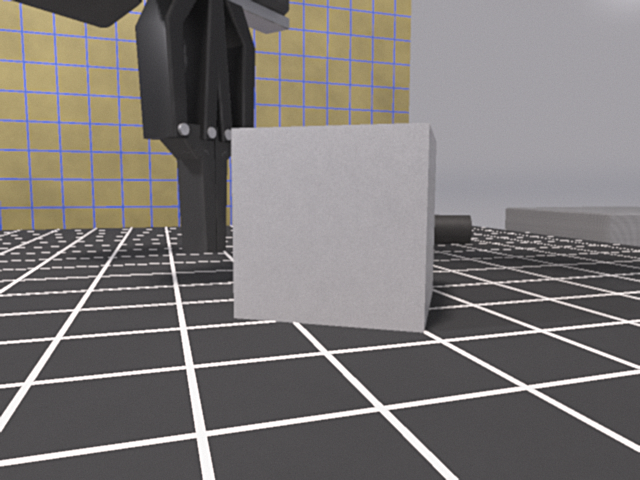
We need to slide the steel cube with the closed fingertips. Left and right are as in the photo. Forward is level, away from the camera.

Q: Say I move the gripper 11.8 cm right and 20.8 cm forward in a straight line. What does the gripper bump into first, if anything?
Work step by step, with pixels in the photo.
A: Path of the gripper's tip: (204, 250) to (394, 221)
Height above the table: 1.5 cm to 1.5 cm
After 17.4 cm, a finger hits the rod at (357, 225).
Answer: The rod
